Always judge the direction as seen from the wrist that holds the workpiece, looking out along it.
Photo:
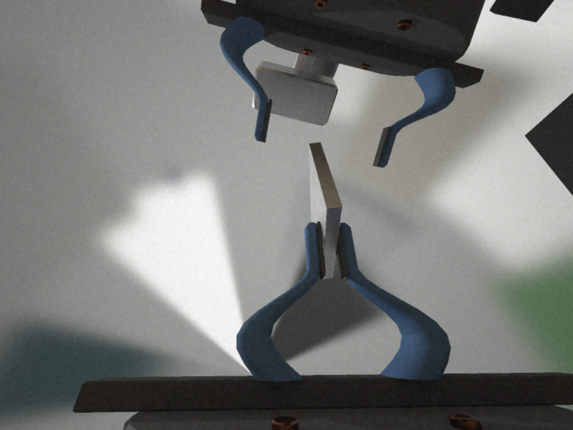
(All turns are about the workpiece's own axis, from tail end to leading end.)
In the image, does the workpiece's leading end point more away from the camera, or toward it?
Away
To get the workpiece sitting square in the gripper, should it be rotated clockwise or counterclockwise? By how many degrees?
7° clockwise
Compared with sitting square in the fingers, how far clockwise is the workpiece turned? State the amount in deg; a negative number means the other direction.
-7
